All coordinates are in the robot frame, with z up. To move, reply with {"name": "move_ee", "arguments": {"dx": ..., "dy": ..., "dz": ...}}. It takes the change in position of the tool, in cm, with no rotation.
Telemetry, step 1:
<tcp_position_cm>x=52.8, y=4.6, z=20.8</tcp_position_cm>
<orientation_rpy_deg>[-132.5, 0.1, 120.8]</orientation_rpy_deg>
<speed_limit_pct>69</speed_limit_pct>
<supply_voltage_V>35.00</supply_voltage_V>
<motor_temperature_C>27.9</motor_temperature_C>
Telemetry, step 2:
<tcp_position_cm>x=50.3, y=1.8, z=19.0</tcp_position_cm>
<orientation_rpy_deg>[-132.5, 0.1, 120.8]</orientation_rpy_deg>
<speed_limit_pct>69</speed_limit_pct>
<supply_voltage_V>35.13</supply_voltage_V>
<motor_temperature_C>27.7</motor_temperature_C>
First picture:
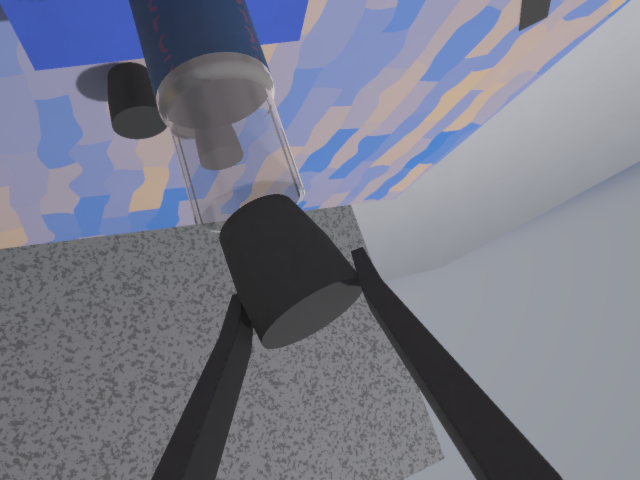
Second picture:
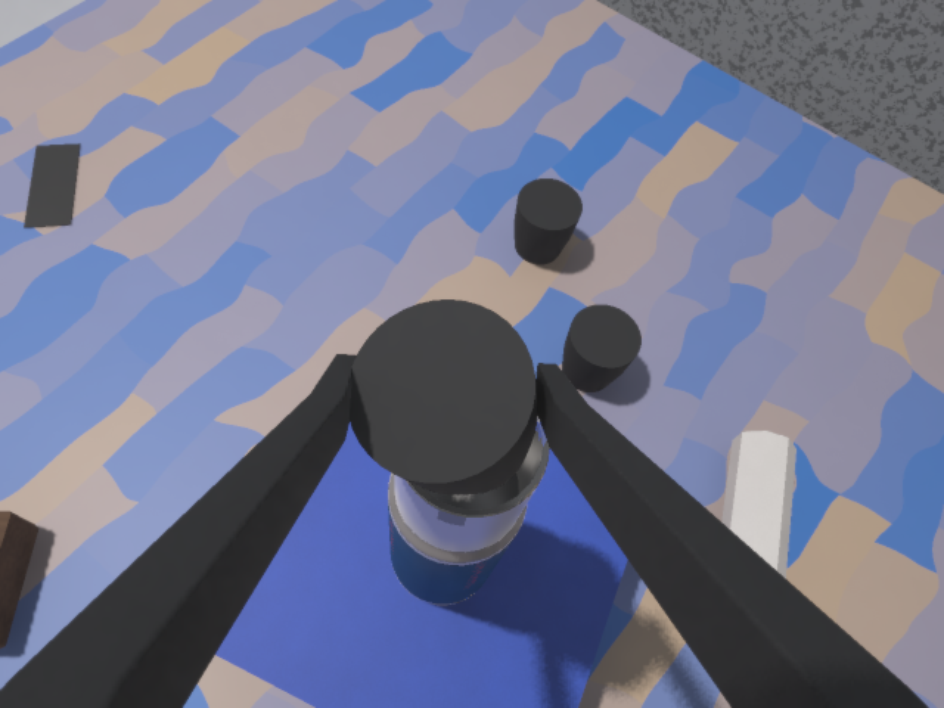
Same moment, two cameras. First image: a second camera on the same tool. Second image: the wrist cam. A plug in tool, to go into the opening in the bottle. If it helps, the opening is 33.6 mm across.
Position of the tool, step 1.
x=52.8, y=4.6, z=20.8
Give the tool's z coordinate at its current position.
19.0 cm
